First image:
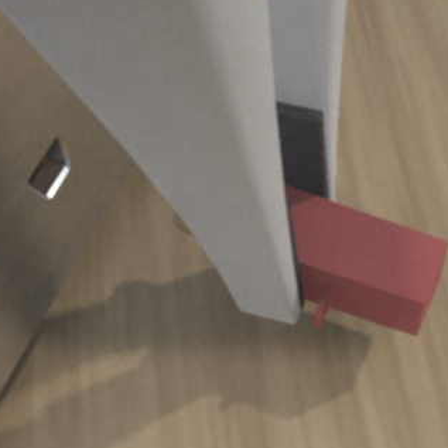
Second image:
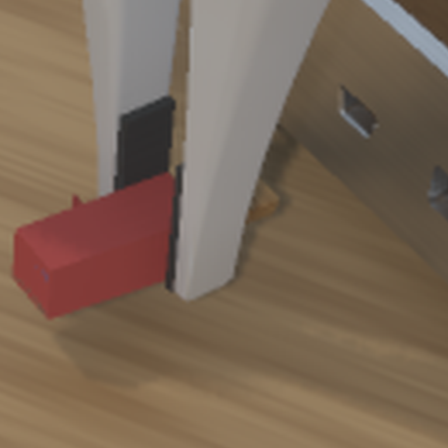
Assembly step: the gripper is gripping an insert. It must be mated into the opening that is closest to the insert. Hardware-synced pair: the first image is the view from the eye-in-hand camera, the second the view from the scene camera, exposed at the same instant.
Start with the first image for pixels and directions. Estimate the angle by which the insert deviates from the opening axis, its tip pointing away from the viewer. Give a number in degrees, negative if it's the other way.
1.9
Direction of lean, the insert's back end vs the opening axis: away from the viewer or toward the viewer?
Toward
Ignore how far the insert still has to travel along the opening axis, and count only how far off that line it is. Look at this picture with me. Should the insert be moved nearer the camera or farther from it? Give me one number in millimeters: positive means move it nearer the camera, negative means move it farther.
+7 mm
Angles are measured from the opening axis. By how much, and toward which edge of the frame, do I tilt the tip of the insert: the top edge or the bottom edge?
2.6° toward the bottom edge
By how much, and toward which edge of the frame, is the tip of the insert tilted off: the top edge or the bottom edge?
2.6° toward the top edge
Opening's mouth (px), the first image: [51, 170]
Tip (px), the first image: [187, 208]
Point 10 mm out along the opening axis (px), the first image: [107, 186]
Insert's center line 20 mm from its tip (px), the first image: [296, 244]
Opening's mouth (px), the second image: [356, 113]
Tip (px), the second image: [263, 192]
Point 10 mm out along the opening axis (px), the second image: [306, 133]
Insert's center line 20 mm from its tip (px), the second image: [157, 229]
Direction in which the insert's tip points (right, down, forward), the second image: [0.91, -0.32, 0.27]
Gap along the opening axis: 21 mm
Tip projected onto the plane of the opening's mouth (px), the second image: [365, 150]
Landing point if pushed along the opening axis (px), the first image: [77, 177]
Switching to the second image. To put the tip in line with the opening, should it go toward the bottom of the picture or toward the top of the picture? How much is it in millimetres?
Up, 6 mm
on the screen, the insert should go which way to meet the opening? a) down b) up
b
